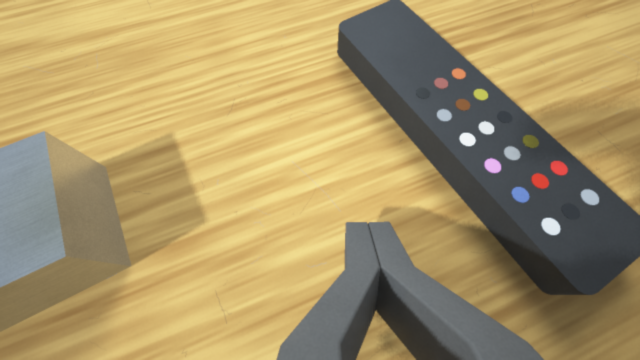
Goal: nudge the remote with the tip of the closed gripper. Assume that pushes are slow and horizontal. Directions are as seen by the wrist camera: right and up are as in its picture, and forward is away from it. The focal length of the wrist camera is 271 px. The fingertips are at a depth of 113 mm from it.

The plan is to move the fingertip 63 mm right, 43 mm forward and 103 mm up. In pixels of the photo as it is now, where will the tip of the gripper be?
(462, 46)

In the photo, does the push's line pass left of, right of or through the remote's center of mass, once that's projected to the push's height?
Left of it

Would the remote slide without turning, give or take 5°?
No.

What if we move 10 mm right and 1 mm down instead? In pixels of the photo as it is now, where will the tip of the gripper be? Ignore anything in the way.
(390, 244)
